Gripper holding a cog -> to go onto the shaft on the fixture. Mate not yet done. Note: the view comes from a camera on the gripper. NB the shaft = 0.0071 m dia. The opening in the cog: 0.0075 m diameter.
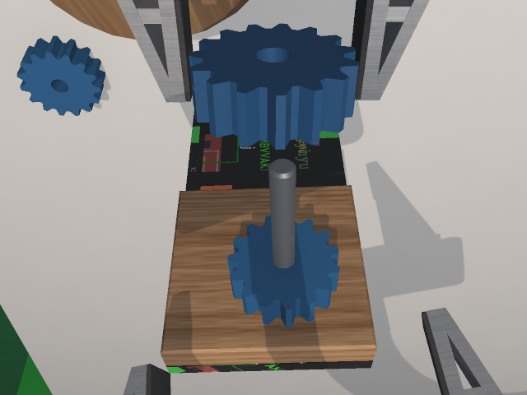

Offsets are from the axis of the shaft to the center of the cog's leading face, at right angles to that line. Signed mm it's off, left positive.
1.9 mm

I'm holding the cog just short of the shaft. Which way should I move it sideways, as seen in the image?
Right.

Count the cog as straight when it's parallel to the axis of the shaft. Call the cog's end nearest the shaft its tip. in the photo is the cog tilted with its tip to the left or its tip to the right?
left

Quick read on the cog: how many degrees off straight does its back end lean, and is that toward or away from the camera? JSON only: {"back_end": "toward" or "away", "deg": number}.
{"back_end": "away", "deg": 11}

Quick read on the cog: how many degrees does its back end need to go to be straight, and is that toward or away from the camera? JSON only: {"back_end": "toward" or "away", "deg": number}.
{"back_end": "toward", "deg": 11}

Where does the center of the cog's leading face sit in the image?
[273, 105]

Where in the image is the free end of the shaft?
[282, 166]

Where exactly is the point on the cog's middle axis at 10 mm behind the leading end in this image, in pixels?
[273, 63]

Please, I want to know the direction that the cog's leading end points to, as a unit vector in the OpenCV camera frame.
[0.00, 0.78, 0.63]

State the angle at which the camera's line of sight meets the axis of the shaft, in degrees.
43

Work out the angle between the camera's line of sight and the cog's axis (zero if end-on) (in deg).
61

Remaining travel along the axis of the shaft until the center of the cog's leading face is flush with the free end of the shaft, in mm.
20.4 mm

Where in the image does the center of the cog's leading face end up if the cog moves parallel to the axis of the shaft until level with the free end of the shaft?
[274, 166]

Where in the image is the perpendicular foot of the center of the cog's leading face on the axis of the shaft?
[281, 104]
